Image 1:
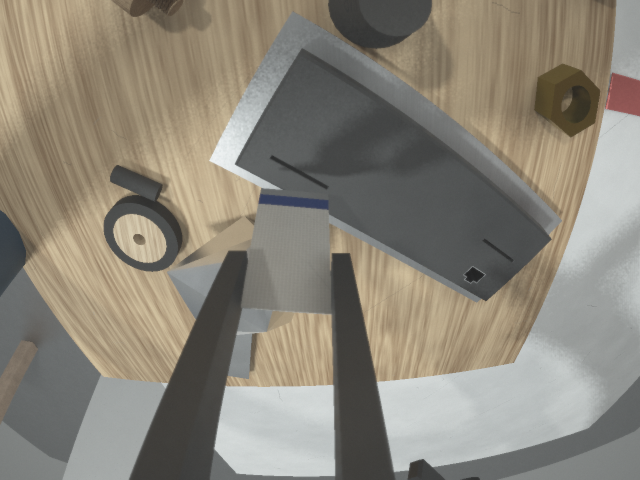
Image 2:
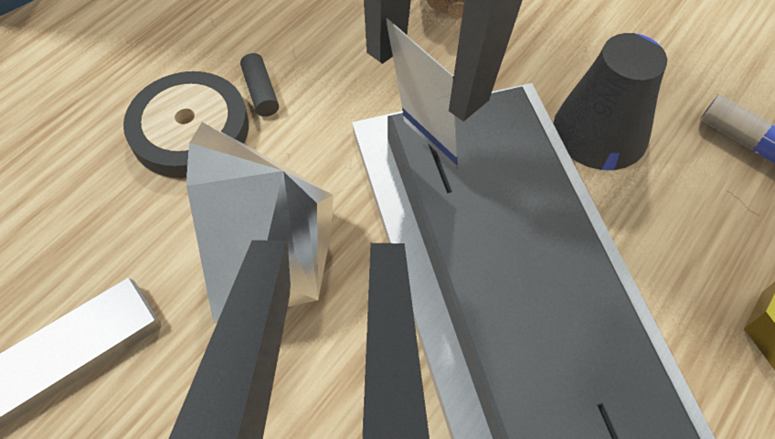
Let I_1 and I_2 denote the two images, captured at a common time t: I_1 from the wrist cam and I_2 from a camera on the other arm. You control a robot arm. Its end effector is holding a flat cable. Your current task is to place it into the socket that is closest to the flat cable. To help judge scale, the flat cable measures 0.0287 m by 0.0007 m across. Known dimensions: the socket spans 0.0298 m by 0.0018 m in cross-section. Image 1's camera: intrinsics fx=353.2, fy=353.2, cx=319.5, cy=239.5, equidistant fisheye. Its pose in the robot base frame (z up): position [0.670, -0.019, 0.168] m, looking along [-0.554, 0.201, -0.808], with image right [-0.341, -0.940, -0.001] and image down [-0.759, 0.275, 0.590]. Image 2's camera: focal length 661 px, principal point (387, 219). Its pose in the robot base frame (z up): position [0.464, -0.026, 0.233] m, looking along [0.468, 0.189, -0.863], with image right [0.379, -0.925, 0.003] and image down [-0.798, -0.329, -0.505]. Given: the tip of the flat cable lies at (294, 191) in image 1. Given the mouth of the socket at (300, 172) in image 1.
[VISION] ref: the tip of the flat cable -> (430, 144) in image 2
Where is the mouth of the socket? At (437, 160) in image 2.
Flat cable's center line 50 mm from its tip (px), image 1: (287, 288)
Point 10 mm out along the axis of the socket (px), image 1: (298, 182)
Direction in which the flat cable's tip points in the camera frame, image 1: [0.00, -0.73, 0.69]
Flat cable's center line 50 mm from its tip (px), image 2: (421, 64)
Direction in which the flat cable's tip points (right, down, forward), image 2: [0.12, 0.38, 0.92]
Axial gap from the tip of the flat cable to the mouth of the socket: 11.9 mm
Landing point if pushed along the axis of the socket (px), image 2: (428, 163)
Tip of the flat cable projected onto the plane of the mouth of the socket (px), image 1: (296, 179)

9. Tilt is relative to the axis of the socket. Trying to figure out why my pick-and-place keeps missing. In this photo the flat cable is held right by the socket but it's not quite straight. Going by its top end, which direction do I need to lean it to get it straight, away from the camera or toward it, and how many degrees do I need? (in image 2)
Away from the camera, 9°

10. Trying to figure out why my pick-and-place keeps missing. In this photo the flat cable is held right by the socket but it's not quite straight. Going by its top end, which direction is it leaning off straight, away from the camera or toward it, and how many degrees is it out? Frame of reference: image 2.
Toward the camera, 9°

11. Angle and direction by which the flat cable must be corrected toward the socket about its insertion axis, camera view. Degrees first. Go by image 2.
25° clockwise

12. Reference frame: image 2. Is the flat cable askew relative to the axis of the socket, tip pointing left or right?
Right

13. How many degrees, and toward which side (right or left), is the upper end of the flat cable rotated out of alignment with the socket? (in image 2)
6° to the left

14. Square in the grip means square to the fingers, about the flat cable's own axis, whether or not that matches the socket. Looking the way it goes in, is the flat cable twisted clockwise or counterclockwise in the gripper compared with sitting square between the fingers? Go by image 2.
It's twisted clockwise in the gripper.

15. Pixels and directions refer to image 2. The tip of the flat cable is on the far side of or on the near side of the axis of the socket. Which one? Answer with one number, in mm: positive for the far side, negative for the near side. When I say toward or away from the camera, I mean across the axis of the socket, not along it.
-1.5

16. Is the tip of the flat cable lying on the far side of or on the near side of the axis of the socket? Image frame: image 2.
Near side

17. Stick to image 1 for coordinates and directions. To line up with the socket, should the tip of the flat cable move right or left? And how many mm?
Right, 1.3 mm

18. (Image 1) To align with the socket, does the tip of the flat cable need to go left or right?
Right
